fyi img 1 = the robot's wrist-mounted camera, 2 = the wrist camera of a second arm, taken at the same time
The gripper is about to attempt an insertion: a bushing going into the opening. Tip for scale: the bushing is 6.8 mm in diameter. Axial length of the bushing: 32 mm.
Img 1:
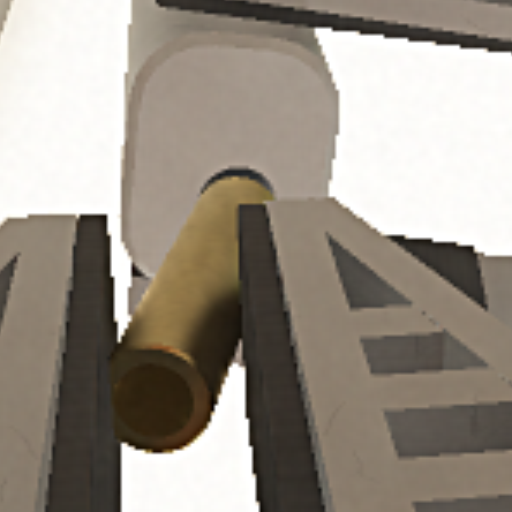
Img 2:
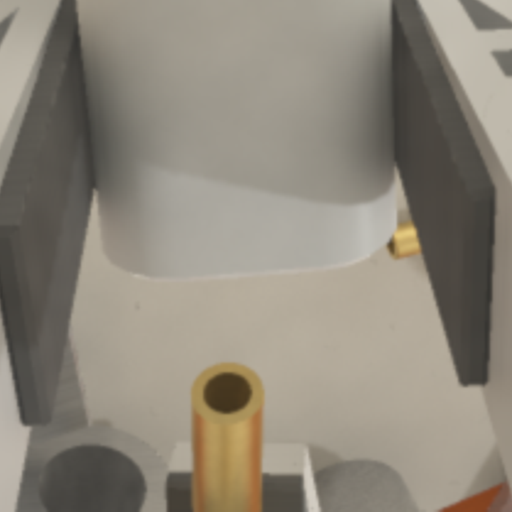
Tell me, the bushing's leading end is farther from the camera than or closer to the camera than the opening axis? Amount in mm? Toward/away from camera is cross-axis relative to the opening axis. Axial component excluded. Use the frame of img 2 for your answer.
1.8 mm farther
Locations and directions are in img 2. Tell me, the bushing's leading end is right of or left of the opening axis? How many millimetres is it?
6.0 mm left
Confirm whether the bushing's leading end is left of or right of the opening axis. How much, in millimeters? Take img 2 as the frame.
6.0 mm left
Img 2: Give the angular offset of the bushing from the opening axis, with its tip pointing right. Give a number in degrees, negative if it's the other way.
3
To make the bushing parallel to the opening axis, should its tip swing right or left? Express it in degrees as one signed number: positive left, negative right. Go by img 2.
3
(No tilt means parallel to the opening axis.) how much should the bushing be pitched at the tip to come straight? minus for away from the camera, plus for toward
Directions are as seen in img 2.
-12°
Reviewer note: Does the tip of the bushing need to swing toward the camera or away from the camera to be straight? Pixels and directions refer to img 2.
The tip needs to swing 12° away from the camera.
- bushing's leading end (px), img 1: (237, 219)
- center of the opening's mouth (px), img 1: (237, 203)
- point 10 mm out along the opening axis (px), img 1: (244, 250)
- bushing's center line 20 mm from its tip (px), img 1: (191, 319)
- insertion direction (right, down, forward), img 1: [-0.10, -0.37, 0.92]
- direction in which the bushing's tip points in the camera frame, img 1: [0.10, -0.29, 0.95]
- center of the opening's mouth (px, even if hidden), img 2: (284, 225)
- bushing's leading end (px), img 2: (227, 392)
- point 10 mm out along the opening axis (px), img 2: (289, 326)
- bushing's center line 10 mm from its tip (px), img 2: (227, 465)
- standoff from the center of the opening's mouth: 17.6 mm
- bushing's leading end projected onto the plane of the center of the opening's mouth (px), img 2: (214, 220)
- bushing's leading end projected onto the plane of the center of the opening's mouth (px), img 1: (226, 139)
